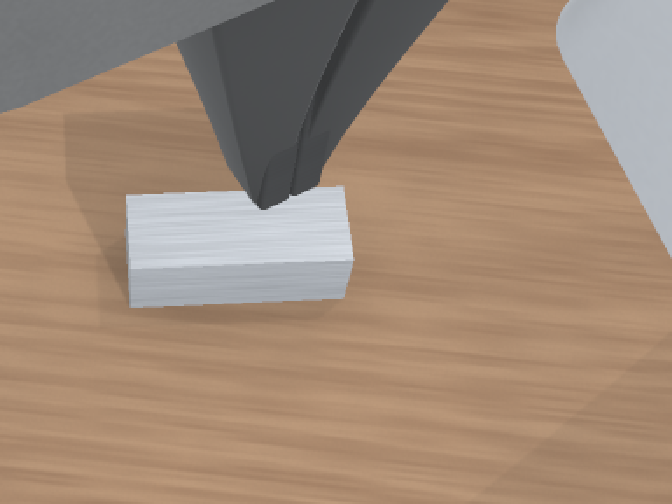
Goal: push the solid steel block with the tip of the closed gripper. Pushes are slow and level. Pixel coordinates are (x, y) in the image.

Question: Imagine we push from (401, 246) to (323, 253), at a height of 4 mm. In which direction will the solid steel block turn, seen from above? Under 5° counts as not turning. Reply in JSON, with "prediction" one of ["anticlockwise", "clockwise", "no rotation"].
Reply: {"prediction": "no rotation"}
